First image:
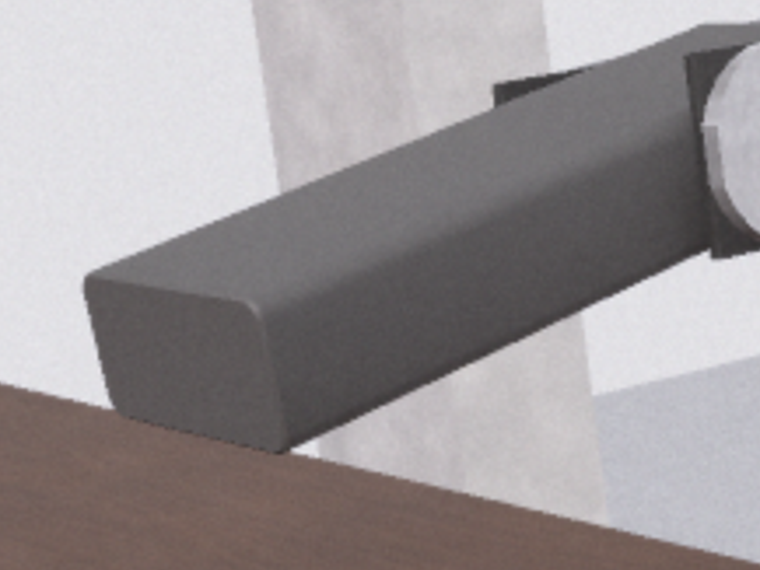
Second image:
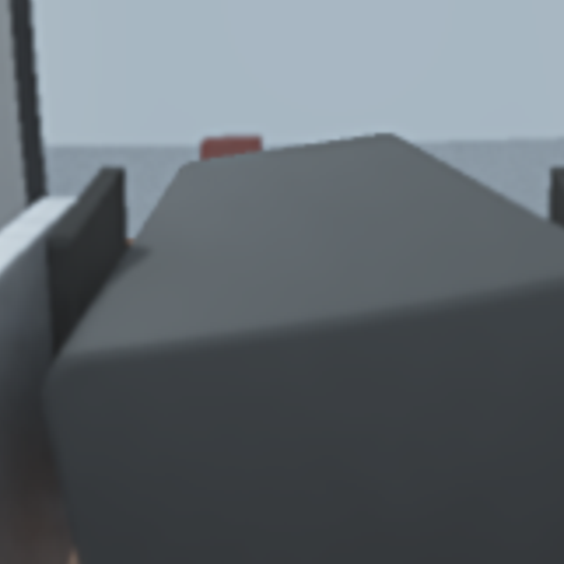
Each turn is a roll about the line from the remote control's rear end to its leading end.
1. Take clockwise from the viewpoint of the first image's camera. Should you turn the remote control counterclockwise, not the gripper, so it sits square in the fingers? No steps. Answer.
Yes

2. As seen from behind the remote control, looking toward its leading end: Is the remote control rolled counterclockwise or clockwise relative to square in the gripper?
Counterclockwise
